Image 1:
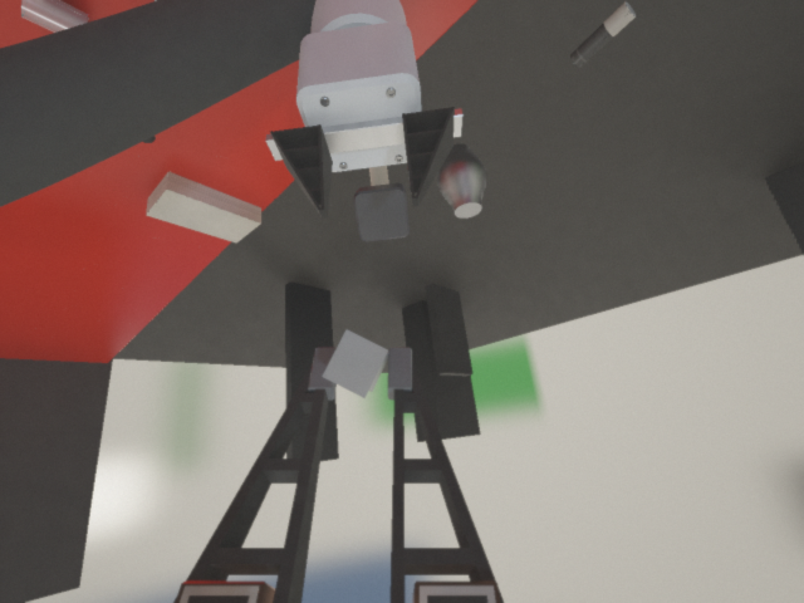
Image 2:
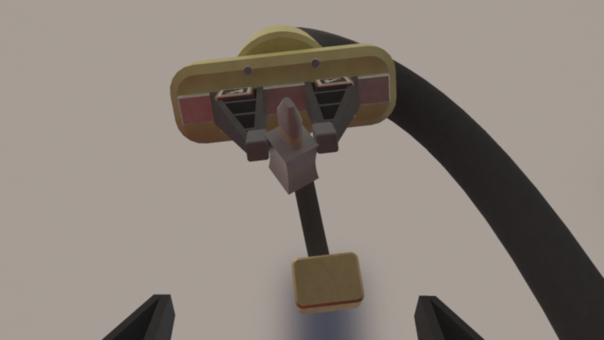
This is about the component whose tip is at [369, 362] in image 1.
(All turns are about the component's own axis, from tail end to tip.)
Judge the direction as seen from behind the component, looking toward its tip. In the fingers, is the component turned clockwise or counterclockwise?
Clockwise

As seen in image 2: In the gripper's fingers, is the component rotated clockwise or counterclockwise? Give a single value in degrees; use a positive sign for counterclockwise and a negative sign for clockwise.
+26
